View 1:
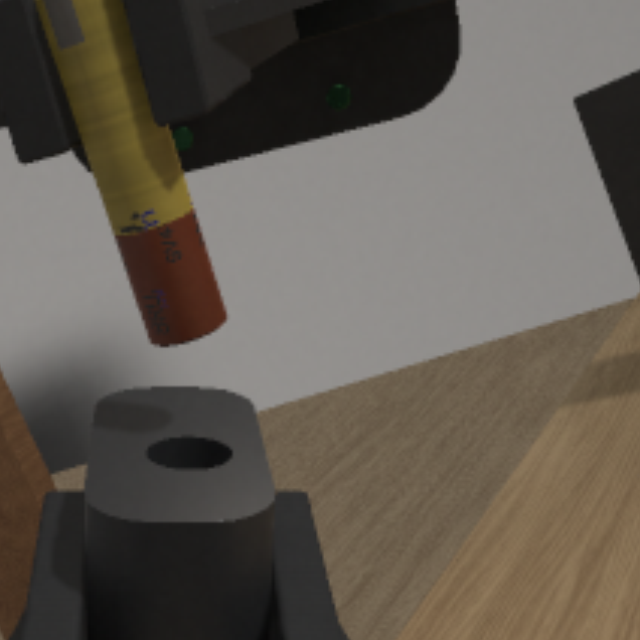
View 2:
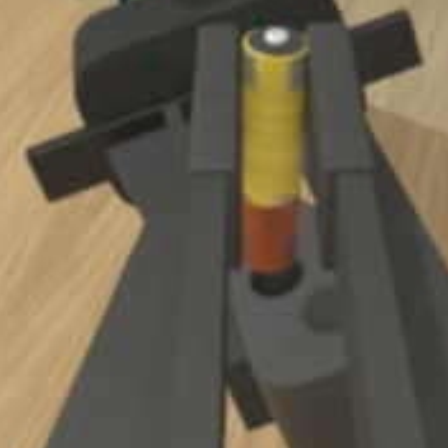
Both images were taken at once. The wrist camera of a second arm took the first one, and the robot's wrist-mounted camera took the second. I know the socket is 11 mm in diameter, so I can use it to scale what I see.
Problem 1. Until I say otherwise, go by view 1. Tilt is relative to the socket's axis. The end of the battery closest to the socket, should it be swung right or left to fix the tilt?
It should be swung left.

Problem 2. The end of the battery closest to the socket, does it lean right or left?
It leans right.

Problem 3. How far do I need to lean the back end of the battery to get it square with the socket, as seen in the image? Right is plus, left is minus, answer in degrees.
18°

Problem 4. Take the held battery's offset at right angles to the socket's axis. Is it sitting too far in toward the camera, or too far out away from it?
Too far out away from it

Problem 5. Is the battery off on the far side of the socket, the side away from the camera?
Yes

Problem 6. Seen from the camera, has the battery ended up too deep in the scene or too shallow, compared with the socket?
Too deep
